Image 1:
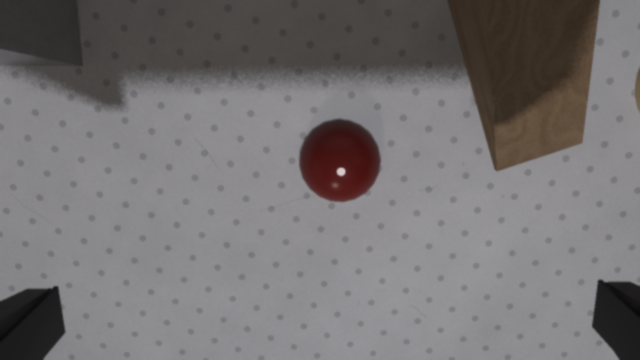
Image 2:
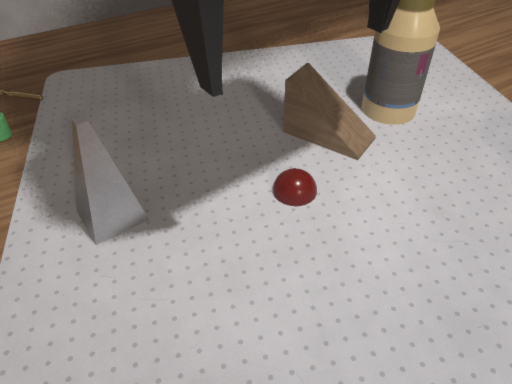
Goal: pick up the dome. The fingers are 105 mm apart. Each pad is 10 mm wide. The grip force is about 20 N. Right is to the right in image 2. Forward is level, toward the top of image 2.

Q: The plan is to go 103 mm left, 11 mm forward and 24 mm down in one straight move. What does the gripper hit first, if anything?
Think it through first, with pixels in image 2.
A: Path of the gripper's tip: (303, 57) to (115, 90)
Height above the table: 100 mm to 76 mm
Nothing is in the way.
Answer: Nothing
